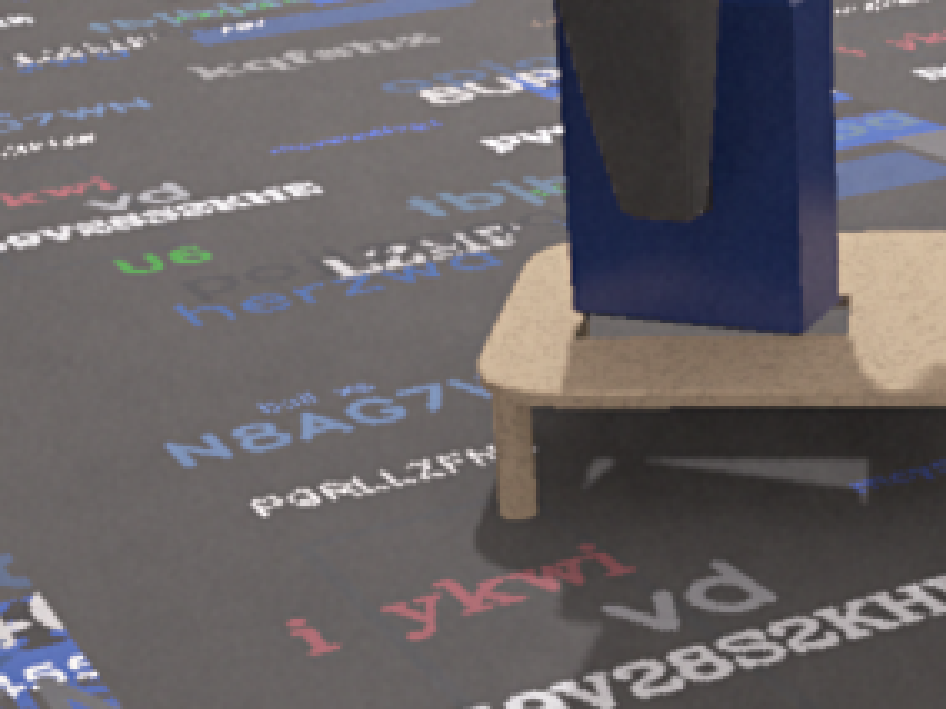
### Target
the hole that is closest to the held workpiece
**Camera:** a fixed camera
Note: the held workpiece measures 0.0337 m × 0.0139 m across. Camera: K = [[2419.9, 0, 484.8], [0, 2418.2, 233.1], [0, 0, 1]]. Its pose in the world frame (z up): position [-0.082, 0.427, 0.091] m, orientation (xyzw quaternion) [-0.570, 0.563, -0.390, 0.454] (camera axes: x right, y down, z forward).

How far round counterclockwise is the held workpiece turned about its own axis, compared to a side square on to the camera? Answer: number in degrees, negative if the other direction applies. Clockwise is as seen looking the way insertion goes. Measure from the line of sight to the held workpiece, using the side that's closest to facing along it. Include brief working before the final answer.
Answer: Across its lower end, its midline runs from (599, 300) to (816, 321)
Square to the camera, that would run from (587, 315) to (824, 305)
So it's rolled about 24° clockwise
Final answer: -24
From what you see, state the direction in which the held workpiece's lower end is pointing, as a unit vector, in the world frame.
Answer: [0.00, 0.00, -1.00]
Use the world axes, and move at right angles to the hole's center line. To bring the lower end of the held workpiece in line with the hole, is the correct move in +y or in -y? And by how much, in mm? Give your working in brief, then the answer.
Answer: Move right ≈ 1.3 mm, along [-0.01, -1.00, 0.00]
Move away from the camera ≈ 1.0 mm, along [1.00, -0.01, 0.00]
y: 1.3 × -1.0 + 1.0 × -0.01 = -1.3 mm
Final answer: 1.3 mm -y
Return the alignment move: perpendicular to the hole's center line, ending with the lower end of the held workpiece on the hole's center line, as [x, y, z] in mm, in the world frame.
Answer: [1.0, -1.3, 0.0]
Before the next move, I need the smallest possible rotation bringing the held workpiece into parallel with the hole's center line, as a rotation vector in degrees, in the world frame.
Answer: [0, 0, 0]
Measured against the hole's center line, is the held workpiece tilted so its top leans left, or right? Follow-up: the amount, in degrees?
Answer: 0°
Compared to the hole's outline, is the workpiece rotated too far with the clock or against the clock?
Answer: with
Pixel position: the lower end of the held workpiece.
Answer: (705, 310)
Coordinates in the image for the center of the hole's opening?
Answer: (715, 315)
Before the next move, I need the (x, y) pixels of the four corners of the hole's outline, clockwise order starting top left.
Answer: (590, 298), (851, 294), (849, 334), (574, 337)
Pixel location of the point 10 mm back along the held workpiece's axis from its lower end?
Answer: (702, 240)
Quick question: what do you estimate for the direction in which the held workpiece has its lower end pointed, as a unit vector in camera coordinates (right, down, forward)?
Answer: [0.07, 0.96, 0.28]
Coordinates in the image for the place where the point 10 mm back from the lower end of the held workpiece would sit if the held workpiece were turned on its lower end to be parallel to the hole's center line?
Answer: (702, 240)
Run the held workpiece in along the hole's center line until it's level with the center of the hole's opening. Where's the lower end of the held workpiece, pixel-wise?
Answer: (705, 318)
